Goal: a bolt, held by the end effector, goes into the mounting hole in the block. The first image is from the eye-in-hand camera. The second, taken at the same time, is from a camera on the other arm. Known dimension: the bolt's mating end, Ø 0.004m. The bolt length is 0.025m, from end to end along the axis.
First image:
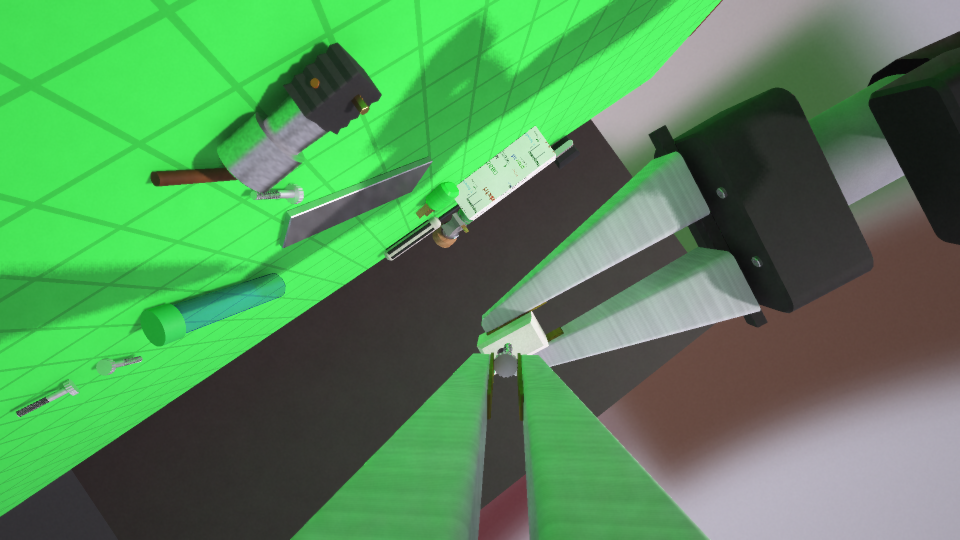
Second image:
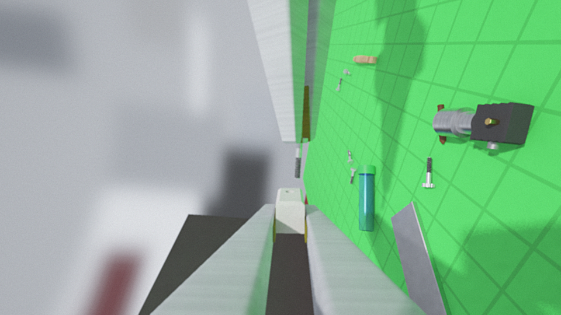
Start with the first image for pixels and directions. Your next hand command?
Swing the bolt's rear end 2.5° to the right and 2.7° further from the camera, pivoting on its tip. Move the bolt 2.4 mm to the left and 6.7 mm further from the camera. Then push it straight in.
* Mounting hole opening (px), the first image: (502, 353)
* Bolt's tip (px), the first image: (508, 347)
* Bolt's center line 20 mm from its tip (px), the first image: (506, 361)
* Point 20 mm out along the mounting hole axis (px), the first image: (502, 369)
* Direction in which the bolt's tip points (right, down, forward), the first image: [0.11, -0.10, 0.99]
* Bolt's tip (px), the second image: (297, 178)
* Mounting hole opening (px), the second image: (289, 191)
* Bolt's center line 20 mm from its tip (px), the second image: (299, 145)
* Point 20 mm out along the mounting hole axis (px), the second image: (289, 161)
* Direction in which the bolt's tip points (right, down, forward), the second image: [-0.06, 0.99, 0.15]
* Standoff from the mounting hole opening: 10.4 mm
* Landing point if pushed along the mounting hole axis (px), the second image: (296, 194)
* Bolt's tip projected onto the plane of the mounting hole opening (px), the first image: (508, 339)
